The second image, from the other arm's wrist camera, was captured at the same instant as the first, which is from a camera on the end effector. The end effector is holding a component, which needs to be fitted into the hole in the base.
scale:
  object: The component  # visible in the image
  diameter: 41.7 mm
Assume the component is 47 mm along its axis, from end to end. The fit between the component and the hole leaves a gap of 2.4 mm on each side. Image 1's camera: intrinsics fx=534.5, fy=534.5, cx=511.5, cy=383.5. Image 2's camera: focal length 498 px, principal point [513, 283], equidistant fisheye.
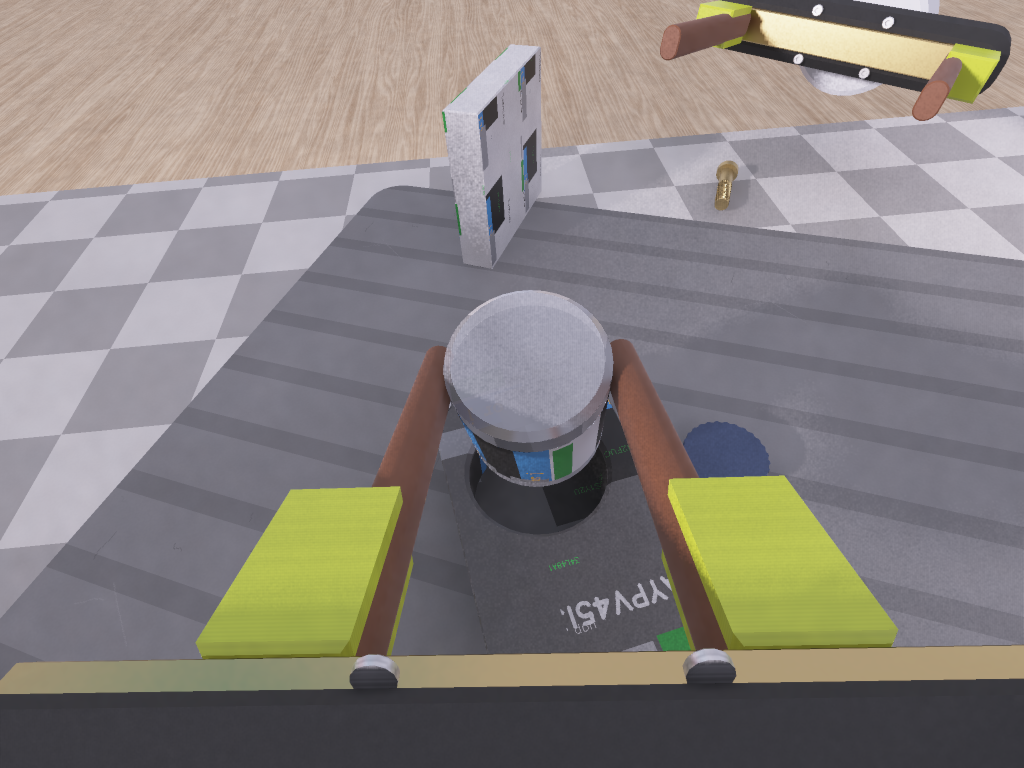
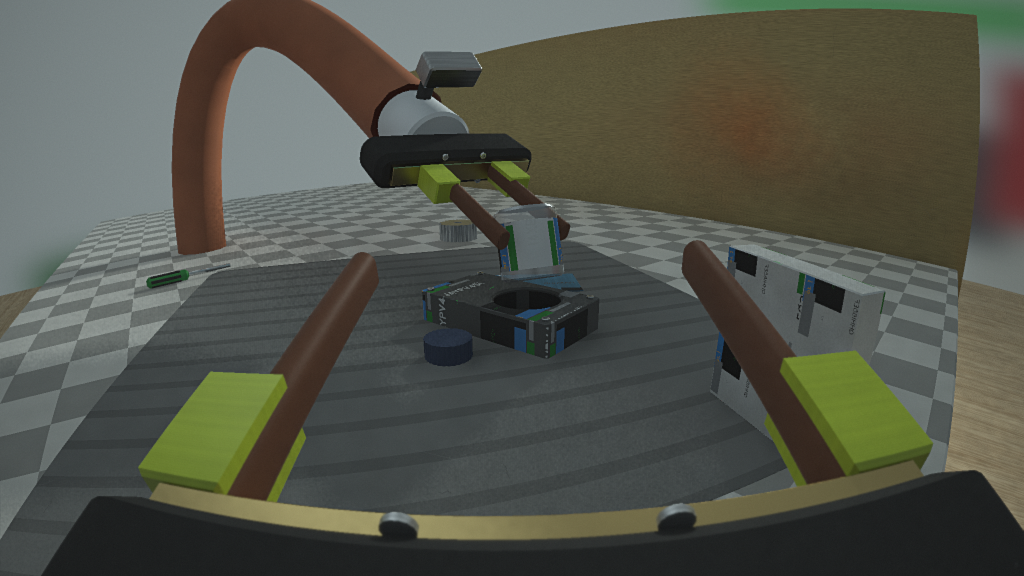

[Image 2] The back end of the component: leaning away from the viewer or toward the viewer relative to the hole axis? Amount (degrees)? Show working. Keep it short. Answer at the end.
If it were straight, the component would be seen about 74° from end-on
It's seen about 89° from end-on
Its back end leans 89 - 74 = 15° away from the viewer, so its lower end points toward the viewer
=> 15° away

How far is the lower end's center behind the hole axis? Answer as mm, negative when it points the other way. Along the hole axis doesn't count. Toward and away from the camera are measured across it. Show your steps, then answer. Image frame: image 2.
Image 2: lower end at [533, 278], hole at [527, 297]
Image 1: lower end at [536, 424], hole at [537, 467]
Let g be the gap along the axis, d the offset away from image 2's camera, and s the offset to the right in image 2
s ≈ 4.2 mm
In image 2 it looks 12.4 mm out along the axis: 0.95 g + 0.31 d = 12.4
In image 1 it looks 13.7 mm out along the axis: 0.53 g - 0.68 d + 0.51 s = 13.7
Solving: g = 14.8 mm, d = -5.4 mm
=> -5.4

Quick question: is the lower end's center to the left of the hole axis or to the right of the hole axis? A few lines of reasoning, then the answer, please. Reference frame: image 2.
Lower end at [533, 278], hole at [527, 297]
Gap along the axis ≈ 14.8 mm
Pushed straight in, it lands at [533, 300]
Its miss has a component of 6.2 px to the right
Scale that way ≈ 1.48 px/mm
Offset = 6.2 / 1.48 = 4.2 mm
=> Right

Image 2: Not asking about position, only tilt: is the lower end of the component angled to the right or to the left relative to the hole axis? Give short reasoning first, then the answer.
Lower end at [533, 278]
30 mm back along its center line: [527, 233]
If it were straight, that would be at [533, 234]
The difference has a component of 6.1 px to the left
At about 1.53 px/mm, that's 6.1 / 1.53 = 4.0 mm
Its back end leans asin(4.0 / 30) = 8° that way, so its lower end points to the right
=> Right

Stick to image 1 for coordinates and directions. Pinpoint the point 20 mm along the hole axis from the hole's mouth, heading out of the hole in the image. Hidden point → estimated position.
[536, 432]

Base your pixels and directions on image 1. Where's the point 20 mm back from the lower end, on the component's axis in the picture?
[533, 400]

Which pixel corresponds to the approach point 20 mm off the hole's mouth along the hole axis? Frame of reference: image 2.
[527, 269]

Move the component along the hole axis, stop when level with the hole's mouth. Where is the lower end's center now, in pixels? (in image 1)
[537, 449]

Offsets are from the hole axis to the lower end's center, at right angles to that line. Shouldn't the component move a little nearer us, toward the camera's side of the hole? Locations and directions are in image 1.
Yes

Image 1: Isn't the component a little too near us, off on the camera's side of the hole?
No
